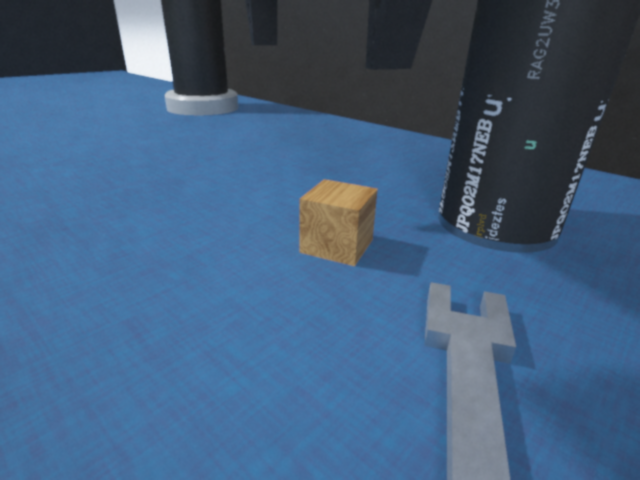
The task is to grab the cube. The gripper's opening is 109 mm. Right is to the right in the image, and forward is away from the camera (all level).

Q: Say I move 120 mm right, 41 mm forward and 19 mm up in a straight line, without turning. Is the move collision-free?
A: Yes
